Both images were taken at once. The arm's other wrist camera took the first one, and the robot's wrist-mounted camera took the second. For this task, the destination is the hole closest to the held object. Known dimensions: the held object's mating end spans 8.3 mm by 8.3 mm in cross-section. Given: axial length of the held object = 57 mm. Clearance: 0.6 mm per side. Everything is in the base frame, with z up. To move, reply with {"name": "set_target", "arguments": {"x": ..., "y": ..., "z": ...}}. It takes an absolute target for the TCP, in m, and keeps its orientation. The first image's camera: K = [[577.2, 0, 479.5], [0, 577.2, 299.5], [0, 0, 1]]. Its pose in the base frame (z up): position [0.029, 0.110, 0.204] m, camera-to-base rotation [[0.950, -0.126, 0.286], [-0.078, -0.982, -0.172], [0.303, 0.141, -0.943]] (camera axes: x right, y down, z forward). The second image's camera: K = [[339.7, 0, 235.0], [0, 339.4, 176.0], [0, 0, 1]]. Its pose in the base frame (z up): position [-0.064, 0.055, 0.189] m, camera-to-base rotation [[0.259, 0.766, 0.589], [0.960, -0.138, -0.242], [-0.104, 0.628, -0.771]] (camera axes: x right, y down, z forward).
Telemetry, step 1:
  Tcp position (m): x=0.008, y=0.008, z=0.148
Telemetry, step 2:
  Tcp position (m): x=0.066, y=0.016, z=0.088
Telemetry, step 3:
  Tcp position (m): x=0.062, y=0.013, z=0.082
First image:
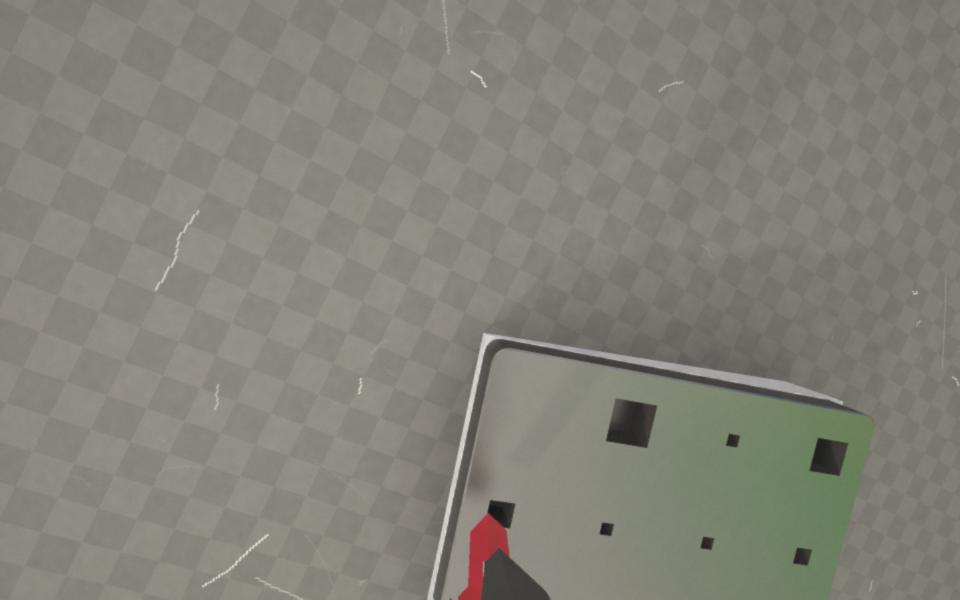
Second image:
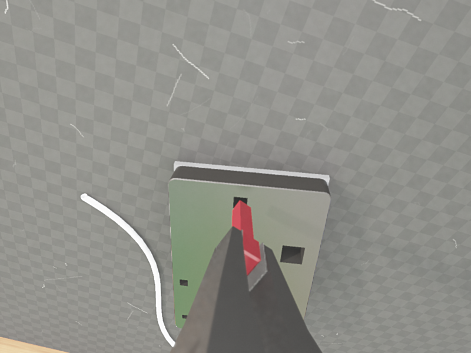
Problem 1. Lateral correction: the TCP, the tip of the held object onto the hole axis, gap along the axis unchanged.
{"name": "set_target", "arguments": {"x": 0.068, "y": 0.009, "z": 0.083}}
